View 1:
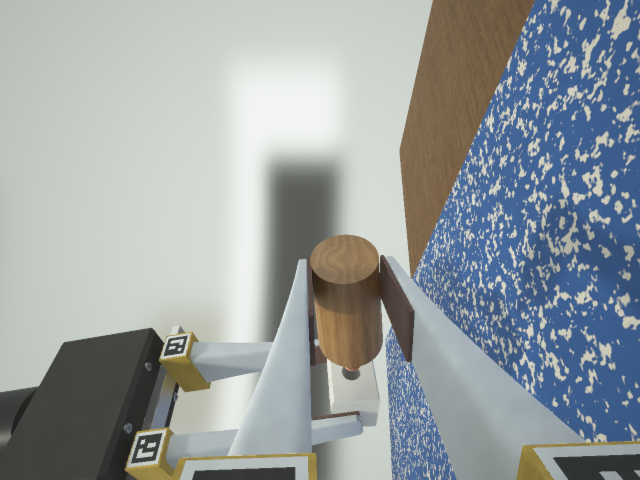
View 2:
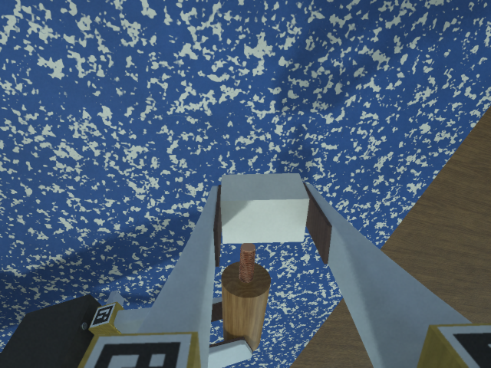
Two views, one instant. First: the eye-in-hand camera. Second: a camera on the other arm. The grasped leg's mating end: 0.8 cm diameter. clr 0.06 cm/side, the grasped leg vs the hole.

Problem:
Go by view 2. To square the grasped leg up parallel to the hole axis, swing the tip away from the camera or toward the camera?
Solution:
Toward

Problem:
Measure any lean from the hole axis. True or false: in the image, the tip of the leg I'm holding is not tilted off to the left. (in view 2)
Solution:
True

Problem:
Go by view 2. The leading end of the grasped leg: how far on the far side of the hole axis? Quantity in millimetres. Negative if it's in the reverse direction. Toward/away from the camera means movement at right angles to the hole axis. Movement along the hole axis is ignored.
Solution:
-0.5

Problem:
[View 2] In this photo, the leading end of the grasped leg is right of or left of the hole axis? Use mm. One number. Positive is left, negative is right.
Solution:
2.9

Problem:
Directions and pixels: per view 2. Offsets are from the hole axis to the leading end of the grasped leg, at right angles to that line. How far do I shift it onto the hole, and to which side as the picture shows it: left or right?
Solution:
2.9 mm to the right

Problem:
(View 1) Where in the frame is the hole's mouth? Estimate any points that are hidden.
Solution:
[351, 371]

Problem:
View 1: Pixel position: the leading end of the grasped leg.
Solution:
[352, 363]

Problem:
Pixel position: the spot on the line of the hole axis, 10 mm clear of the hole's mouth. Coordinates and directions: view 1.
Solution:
[352, 359]

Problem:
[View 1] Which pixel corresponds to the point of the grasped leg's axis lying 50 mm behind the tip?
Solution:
[347, 295]

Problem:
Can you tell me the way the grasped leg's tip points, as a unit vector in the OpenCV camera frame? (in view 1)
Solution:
[0.11, 0.73, 0.67]

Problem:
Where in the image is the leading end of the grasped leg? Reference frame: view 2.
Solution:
[248, 246]

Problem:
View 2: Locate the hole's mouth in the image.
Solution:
[254, 229]

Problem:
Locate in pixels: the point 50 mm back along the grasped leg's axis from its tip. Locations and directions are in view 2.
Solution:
[243, 313]

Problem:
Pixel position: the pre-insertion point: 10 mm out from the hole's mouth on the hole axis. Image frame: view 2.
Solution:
[253, 244]

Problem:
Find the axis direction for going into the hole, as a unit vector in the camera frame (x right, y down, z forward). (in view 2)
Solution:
[-0.01, -0.85, -0.52]

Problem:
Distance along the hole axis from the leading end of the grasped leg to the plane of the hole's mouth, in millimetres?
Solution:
11.5 mm

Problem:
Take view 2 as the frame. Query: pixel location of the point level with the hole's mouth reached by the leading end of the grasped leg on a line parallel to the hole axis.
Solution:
[248, 229]

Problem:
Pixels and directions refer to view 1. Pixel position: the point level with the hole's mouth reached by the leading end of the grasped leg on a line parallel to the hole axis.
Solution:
[351, 377]

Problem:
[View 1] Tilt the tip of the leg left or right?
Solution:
Left

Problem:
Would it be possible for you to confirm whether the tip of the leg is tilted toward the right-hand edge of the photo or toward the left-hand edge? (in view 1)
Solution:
It is tilted toward the right-hand edge.

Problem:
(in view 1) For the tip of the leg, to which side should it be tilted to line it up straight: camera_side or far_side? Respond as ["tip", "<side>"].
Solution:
["tip", "camera_side"]

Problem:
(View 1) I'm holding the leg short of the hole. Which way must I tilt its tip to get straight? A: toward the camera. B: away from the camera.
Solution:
A
